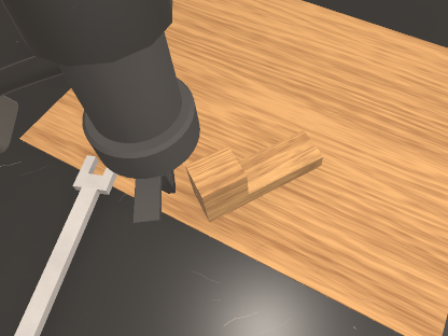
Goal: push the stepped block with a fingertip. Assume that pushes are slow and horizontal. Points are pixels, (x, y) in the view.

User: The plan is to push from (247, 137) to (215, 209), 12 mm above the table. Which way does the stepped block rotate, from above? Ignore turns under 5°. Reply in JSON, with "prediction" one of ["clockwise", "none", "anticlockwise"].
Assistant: {"prediction": "anticlockwise"}

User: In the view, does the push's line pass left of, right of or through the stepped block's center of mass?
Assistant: Left of it

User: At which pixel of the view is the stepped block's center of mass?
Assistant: (243, 176)

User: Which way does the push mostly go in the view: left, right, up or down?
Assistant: down
